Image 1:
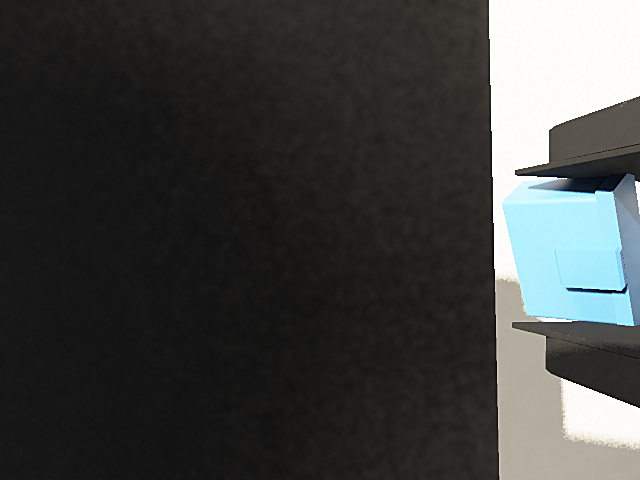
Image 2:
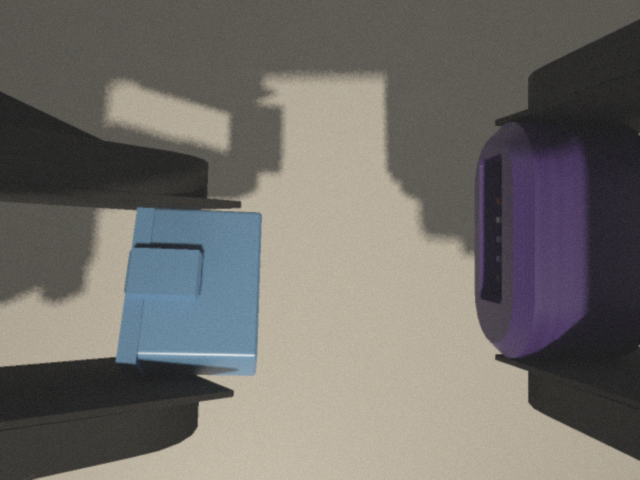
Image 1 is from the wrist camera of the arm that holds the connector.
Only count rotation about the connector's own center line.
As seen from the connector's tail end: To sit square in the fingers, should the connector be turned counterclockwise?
no

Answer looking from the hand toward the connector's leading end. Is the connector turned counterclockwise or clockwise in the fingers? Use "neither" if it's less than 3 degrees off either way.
counterclockwise

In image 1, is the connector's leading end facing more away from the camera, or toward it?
away
